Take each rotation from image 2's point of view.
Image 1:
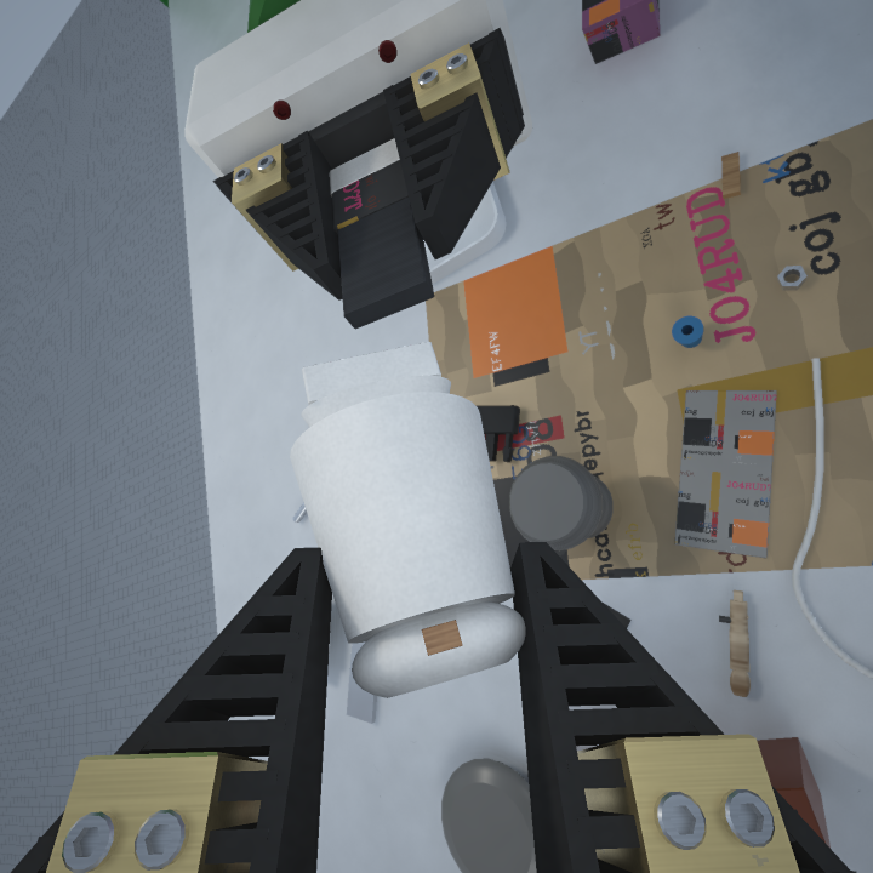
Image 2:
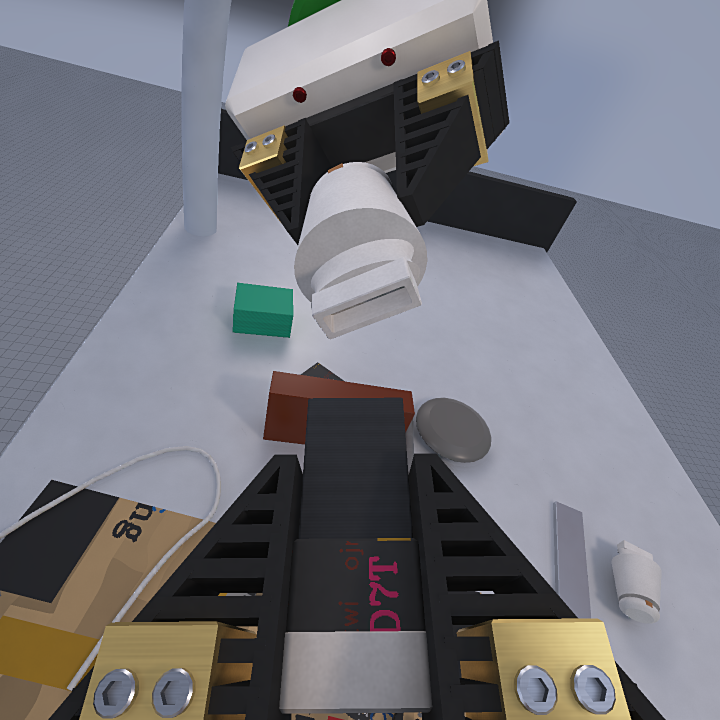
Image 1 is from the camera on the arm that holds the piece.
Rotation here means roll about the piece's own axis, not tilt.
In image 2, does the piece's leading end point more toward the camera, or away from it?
Toward

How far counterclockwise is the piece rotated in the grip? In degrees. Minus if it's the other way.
1

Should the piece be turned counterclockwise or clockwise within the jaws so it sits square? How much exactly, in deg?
1° clockwise
